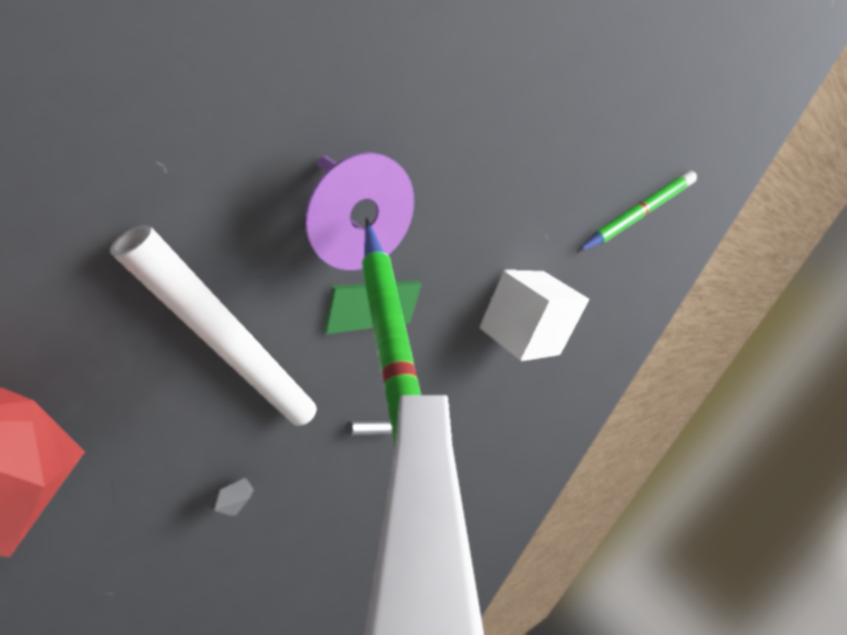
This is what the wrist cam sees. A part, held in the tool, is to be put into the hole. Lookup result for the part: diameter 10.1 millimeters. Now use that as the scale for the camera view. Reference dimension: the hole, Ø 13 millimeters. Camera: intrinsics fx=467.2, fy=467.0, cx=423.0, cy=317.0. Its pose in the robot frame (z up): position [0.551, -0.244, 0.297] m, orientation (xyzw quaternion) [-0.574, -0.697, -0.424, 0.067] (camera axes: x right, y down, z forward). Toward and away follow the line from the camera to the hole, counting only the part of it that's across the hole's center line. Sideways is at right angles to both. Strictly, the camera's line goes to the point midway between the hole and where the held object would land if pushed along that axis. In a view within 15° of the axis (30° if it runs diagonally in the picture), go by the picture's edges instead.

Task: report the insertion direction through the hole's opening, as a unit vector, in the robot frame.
[0.00, 0.00, -1.00]

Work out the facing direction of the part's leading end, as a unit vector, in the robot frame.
[-0.40, 0.23, -0.89]

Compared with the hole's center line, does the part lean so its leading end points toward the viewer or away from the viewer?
away

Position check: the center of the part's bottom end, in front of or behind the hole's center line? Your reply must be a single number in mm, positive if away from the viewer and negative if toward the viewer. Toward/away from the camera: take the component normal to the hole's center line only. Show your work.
Leading end at (366, 218), hole at (364, 214)
Gap along the axis ≈ 6.3 mm
Pushed straight in, it lands at (358, 212)
Its miss has a component of 6.3 px toward the viewer
Scale that way ≈ 2.1 px/mm
Offset = 6.3 / 2.1 = 3.0 mm
Final answer: -3.0

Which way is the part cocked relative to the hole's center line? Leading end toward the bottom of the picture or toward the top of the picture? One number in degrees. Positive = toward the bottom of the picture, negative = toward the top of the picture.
-27

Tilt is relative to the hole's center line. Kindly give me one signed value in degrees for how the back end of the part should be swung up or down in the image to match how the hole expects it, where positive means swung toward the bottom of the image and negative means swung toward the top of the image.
-27°
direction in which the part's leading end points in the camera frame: [-0.21, -0.80, 0.56]
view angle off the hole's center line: 38°
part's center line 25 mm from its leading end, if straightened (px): (403, 246)
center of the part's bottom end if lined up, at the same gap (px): (372, 220)
